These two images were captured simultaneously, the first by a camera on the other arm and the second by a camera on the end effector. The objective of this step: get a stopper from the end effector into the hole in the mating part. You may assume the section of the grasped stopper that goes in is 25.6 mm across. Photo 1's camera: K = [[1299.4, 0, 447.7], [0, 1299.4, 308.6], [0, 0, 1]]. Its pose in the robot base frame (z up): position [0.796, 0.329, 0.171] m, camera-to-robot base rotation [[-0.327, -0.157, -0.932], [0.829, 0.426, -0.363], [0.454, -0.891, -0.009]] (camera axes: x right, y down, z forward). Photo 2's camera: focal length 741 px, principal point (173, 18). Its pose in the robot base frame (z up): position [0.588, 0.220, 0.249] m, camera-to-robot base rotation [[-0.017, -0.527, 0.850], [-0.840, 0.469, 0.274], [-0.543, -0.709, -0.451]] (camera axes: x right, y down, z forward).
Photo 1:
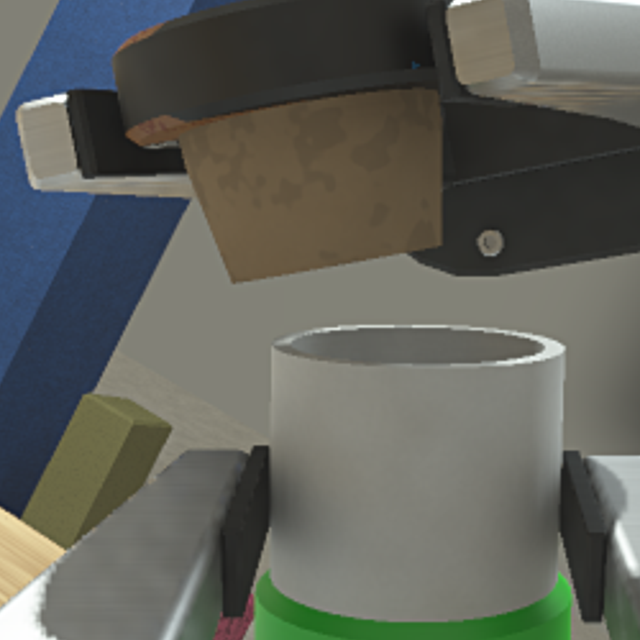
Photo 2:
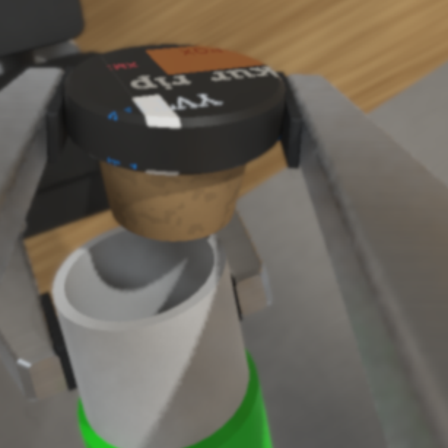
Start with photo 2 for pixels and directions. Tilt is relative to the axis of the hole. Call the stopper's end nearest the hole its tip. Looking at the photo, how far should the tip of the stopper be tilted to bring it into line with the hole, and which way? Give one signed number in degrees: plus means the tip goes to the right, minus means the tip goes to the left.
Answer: 12°

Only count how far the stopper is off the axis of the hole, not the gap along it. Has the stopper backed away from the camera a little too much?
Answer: Yes

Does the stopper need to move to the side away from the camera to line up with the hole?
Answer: No

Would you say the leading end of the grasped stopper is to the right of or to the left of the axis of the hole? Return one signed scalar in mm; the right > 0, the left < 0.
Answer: 7.8

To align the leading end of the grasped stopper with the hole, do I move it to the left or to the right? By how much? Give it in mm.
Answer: 7.8 mm left

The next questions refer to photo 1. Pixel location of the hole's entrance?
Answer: (418, 343)

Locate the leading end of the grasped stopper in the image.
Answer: (337, 264)

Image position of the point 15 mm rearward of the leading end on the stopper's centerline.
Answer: (309, 115)

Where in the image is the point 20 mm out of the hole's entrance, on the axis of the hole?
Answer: (421, 147)

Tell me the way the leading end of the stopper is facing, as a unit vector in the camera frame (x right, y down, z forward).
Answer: [0.18, 0.98, 0.06]

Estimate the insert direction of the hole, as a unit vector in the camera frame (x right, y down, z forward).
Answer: [-0.02, 0.99, 0.12]

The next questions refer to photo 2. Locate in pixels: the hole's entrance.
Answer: (139, 268)

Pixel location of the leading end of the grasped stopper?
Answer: (172, 206)

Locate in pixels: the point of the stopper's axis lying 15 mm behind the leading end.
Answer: (174, 126)

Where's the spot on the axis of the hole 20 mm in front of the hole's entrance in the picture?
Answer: (115, 164)

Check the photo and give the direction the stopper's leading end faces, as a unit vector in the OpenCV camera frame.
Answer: [-0.02, 0.96, 0.28]

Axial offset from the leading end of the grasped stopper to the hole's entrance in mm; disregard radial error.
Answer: 8.2 mm

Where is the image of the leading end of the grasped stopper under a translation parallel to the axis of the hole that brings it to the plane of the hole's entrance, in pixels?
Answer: (180, 246)

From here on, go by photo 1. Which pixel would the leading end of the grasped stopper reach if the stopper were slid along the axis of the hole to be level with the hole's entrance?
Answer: (336, 345)
